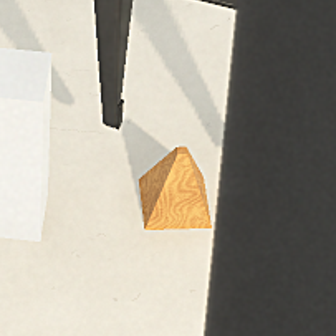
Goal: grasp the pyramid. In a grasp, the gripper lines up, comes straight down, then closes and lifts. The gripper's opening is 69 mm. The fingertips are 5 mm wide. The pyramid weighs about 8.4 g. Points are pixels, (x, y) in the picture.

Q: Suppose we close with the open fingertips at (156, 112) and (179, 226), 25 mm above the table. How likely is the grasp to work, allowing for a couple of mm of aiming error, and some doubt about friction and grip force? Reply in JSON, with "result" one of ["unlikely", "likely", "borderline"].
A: {"result": "likely"}
